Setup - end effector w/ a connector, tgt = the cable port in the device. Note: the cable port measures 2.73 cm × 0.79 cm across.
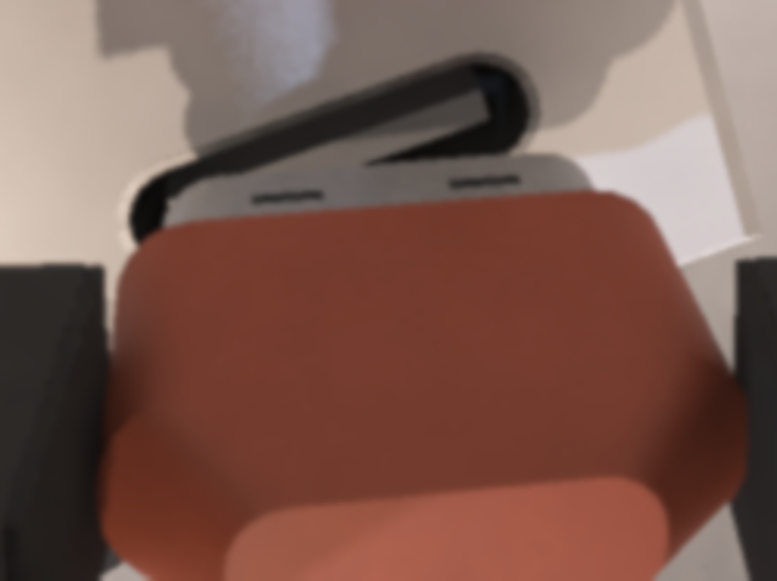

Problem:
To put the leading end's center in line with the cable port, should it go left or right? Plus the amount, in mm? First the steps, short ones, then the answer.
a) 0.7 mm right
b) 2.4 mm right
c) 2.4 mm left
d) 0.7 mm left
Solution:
Leading end at [382, 219], cable port at [331, 166]
Gap along the axis ≈ 6.0 mm
Pushed straight in, it lands at [368, 164]
Its miss has a component of 36.2 px right
Scale that way ≈ 15.32 px/mm
Offset = 36.2 / 15.32 = 2.4 mm
So: c

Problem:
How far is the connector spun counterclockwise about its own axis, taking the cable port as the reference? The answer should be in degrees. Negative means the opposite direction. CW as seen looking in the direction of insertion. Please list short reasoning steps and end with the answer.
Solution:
Across its leading end, its midline runs from [165, 236] to [592, 202]
Matched to the cable port, that would run from [176, 290] to [584, 148]
So it's rolled about 16° clockwise
So: -16

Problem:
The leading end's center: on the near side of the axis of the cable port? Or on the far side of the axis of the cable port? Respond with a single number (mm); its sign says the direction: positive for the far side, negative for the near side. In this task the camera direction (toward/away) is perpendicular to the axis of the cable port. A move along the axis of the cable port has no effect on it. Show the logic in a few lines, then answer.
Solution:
Leading end at [382, 219], cable port at [331, 166]
Gap along the axis ≈ 6.0 mm
Pushed straight in, it lands at [368, 164]
Its miss has a component of 8.2 px to the far side
Scale that way ≈ 13.25 px/mm
Offset = 8.2 / 13.25 = 0.6 mm
So: 0.6

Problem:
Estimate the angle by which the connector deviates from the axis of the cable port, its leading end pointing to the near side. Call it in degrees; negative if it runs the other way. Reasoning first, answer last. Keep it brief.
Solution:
Leading end at [382, 219]
20 mm back along its center line: [423, 428]
If it were straight, that would be at [442, 454]
The difference has a component of 28.9 px to the near side
At about 16.19 px/mm, that's 28.9 / 16.19 = 1.8 mm
Its back end leans asin(1.8 / 20) = 5° that way, so its leading end points to the far side
So: -5

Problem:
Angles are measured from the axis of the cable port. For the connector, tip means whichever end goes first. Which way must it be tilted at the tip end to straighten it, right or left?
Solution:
left

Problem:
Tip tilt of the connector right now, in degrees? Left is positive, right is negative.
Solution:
-2°
